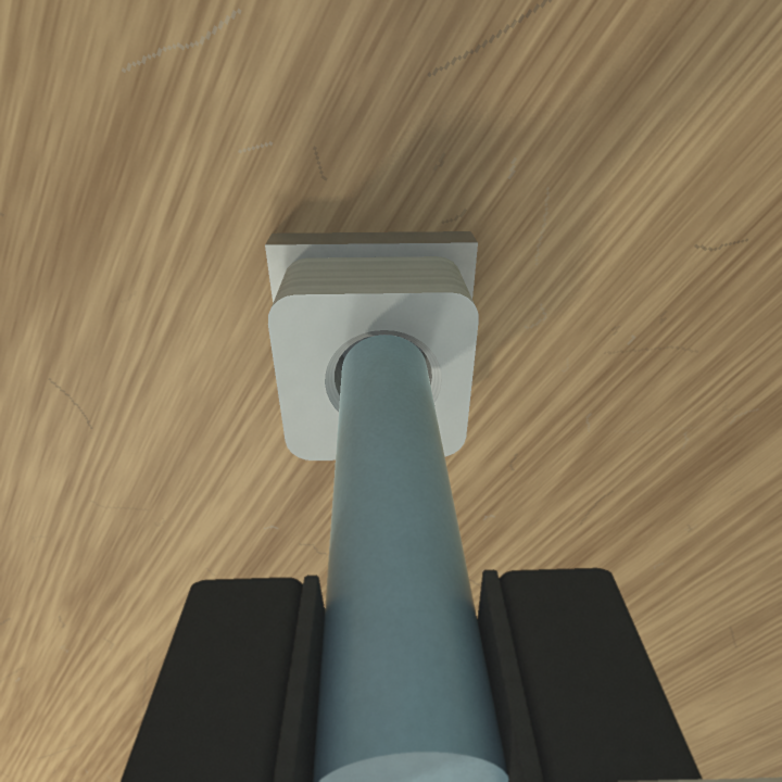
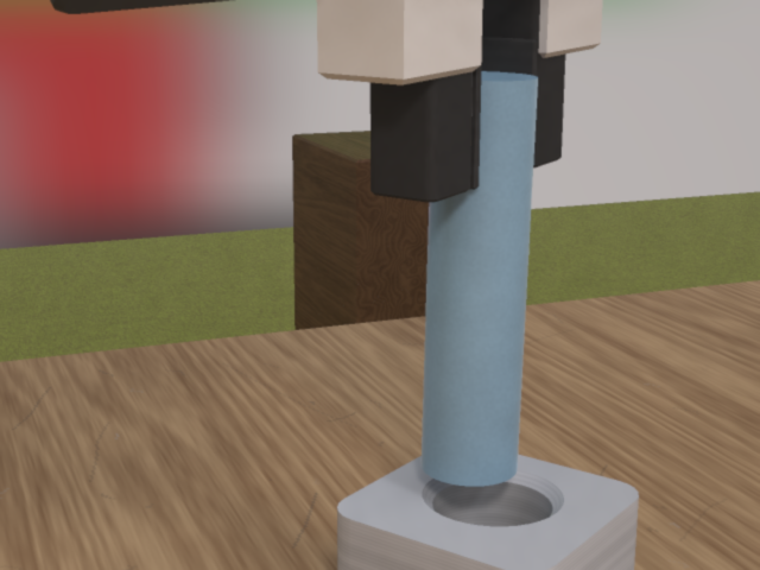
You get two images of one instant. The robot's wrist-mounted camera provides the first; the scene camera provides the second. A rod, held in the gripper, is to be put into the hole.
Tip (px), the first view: [384, 372]
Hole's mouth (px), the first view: [383, 382]
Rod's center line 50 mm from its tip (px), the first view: [397, 575]
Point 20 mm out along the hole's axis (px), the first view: [386, 438]
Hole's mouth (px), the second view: [492, 495]
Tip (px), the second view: [469, 466]
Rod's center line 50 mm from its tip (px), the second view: [479, 207]
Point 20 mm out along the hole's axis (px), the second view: [495, 394]
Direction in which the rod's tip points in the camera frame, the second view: [-0.02, 0.97, 0.26]
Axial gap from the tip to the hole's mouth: 4.4 mm
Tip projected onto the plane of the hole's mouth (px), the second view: [468, 488]
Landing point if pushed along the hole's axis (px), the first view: [383, 362]

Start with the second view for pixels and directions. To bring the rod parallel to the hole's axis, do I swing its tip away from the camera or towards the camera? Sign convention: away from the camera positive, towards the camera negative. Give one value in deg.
0

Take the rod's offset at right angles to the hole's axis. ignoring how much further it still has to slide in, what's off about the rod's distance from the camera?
it's too far

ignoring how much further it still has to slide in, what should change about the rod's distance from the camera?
make it closer

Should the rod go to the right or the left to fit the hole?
It should go to the right.

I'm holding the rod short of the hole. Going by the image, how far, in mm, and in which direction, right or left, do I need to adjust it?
4.6 mm, right

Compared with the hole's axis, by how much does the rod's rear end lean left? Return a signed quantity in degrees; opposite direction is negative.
-1

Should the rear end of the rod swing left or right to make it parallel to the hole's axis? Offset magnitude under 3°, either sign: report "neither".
neither

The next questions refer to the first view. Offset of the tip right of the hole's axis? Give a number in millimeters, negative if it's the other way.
0.3
